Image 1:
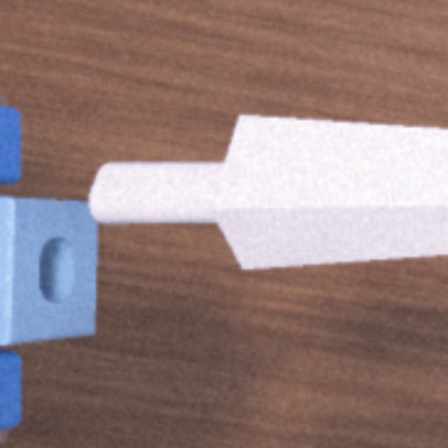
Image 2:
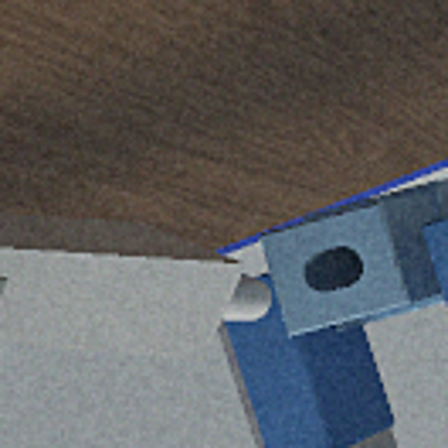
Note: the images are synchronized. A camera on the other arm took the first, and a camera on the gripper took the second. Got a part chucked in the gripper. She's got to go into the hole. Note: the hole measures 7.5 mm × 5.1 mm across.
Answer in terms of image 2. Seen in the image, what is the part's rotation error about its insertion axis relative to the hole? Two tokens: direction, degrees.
clockwise 36

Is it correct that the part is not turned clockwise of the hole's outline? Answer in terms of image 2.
No

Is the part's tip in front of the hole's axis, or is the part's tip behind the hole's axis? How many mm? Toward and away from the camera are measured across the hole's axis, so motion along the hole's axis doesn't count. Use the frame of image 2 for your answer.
8.6 mm behind

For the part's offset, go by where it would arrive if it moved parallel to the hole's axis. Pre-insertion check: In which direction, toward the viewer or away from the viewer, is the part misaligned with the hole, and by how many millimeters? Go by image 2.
Away from the viewer, 8.6 mm

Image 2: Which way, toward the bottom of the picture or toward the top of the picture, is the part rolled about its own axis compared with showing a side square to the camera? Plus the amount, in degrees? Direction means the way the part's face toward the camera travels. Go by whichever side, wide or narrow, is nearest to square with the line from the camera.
17° down

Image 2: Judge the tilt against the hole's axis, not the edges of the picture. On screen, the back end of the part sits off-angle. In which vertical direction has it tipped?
Up
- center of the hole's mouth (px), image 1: (57, 269)
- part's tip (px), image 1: (104, 193)
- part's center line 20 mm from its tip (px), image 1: (295, 192)
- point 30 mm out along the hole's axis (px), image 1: (322, 269)
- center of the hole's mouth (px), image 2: (333, 269)
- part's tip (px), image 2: (244, 296)
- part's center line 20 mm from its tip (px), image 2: (137, 288)
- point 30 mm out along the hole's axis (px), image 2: (201, 301)
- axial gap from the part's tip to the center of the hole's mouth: 5.4 mm
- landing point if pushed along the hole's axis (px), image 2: (266, 290)
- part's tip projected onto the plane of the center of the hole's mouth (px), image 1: (56, 193)

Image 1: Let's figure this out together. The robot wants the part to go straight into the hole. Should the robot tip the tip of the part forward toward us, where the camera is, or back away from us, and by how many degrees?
Back away from us, 10 degrees.
